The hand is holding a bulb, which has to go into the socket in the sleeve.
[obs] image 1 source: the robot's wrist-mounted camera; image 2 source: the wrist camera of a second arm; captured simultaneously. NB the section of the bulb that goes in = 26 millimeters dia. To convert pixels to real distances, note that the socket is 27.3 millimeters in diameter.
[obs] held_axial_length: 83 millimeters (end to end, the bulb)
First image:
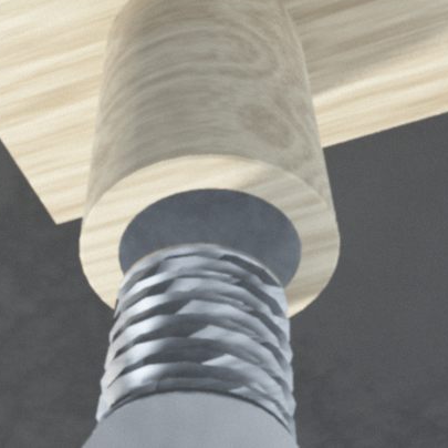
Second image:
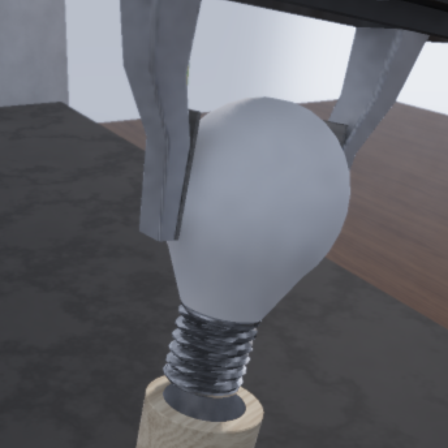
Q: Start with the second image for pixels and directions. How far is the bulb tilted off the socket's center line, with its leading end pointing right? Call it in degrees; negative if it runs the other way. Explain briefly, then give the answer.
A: Leading end at (201, 380)
50 mm back along its center line: (243, 226)
If it were straight, that would be at (235, 225)
The difference has a component of 8.7 px right
At about 3.54 px/mm, that's 8.7 / 3.54 = 2.5 mm
Its rear end leans asin(2.5 / 50) = 3° that way, so its leading end points left
=> -3
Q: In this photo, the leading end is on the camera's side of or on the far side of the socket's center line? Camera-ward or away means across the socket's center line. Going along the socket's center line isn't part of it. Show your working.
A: The second image: leading end at (201, 380), socket at (204, 399)
The first image: leading end at (201, 300), socket at (209, 256)
Let g be the gap along the axis, d the offset away from the second image's camera, and s the offset to the right in the second image
s ≈ -2.4 mm
In the second image it looks 5.9 mm out along the axis: 0.89 g + 0.46 d = 5.9
In the first image it looks -1.4 mm across the axis (right is positive): -0.72 d - 0.7 s = -1.4
Solving: g = 4.4 mm, d = 4.3 mm
=> far side
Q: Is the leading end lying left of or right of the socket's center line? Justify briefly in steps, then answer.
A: Leading end at (201, 380), socket at (204, 399)
Gap along the axis ≈ 4.4 mm
Pushed straight in, it lands at (198, 392)
Its miss has a component of 7.5 px left
Scale that way ≈ 3.07 px/mm
Offset = 7.5 / 3.07 = 2.4 mm
=> left
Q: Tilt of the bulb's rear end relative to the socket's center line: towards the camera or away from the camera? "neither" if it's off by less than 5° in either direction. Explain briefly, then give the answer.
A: If it were straight, the bulb would be seen about 64° from end-on
It's seen about 66° from end-on
Its rear end leans 66 - 64 = 2° away from the camera, so its leading end points towards the camera
=> neither
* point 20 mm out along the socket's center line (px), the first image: (213, 367)
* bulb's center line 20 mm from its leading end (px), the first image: (196, 416)
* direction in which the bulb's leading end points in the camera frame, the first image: [0.05, -0.62, 0.78]
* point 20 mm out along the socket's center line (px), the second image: (217, 343)
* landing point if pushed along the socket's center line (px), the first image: (201, 278)
